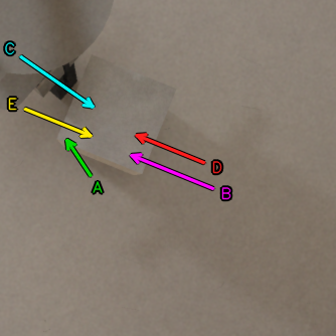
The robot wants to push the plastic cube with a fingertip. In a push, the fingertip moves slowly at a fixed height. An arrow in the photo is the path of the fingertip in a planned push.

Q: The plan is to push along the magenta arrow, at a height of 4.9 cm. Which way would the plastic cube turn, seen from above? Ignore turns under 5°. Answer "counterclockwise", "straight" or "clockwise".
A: clockwise

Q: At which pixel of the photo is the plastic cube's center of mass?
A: (114, 120)

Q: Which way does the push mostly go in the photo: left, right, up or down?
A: left

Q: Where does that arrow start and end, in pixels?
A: From (213, 188) to (131, 155)
